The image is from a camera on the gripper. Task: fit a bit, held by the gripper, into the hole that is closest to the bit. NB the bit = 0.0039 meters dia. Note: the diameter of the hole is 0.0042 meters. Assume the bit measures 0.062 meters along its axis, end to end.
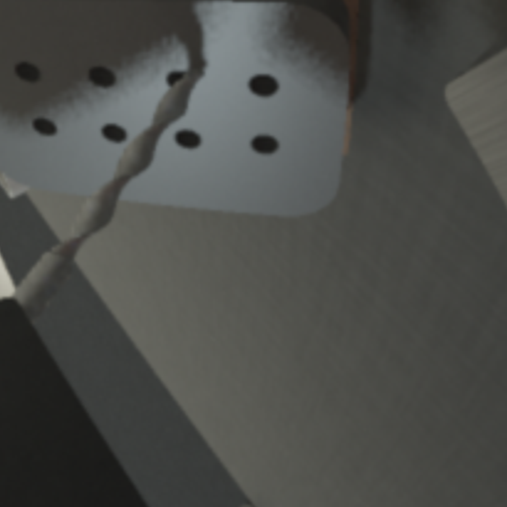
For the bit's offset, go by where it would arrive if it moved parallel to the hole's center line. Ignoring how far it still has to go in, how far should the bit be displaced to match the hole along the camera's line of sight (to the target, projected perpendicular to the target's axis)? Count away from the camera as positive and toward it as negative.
+2.7 mm
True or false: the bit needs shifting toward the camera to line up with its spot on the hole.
False
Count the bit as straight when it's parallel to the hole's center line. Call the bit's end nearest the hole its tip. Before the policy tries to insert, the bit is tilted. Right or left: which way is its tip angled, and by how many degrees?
Right, 15 degrees
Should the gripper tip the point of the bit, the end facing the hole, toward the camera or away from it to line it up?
Away from it
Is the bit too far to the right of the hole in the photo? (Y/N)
Y
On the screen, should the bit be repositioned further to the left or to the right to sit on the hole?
It should be repositioned further to the left.
